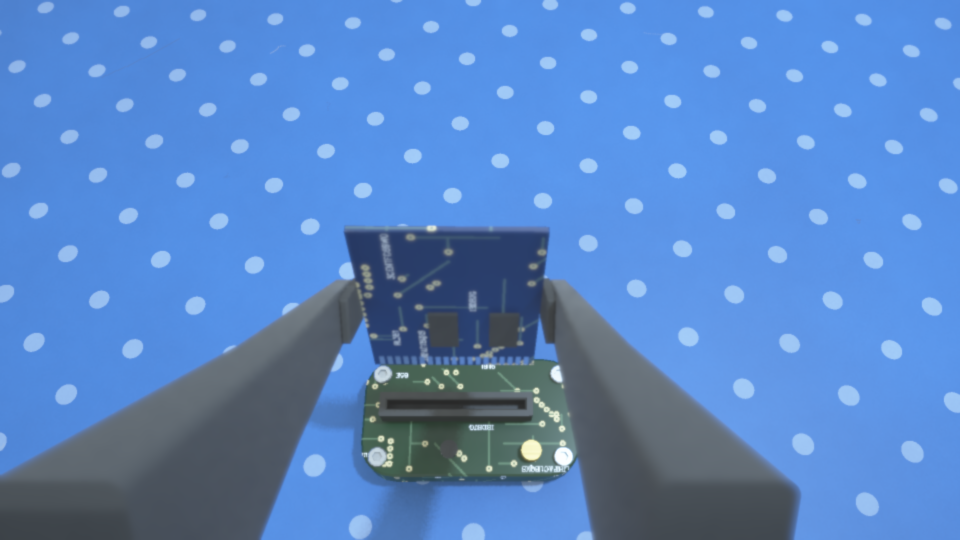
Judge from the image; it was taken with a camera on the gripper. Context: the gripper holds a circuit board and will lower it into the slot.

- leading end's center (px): (454, 362)
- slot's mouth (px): (456, 403)
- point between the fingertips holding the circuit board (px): (451, 298)
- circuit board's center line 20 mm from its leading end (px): (451, 316)
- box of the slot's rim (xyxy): [386, 398, 525, 408]
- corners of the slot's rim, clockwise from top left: (387, 399), (525, 398), (525, 408), (386, 408)
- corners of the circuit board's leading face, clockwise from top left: (376, 359), (532, 360), (532, 365), (375, 364)
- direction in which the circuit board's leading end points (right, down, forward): [-0.01, 0.62, 0.79]
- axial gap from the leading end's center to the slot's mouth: 33 mm
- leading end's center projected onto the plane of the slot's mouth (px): (459, 397)
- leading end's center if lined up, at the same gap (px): (450, 369)
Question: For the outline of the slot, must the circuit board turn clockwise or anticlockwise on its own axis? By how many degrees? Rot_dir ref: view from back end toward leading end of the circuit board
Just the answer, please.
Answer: 0°
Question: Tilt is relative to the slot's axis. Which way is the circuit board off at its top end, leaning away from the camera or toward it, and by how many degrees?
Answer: Away from the camera, 13°
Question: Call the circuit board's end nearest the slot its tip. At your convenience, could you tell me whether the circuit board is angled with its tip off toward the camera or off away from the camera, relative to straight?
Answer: Toward
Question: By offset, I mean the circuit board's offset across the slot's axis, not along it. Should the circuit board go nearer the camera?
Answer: Yes
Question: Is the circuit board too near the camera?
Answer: No
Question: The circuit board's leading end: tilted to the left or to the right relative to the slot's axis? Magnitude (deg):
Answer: 3° left
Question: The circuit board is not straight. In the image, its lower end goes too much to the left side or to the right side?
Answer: left
